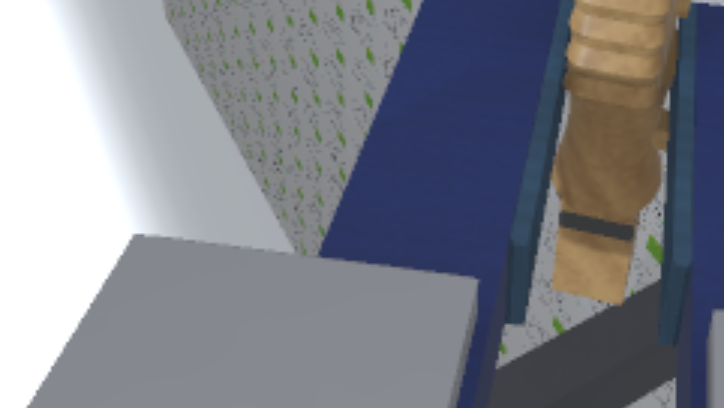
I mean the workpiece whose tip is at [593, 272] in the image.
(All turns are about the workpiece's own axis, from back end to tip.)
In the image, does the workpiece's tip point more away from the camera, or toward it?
Away
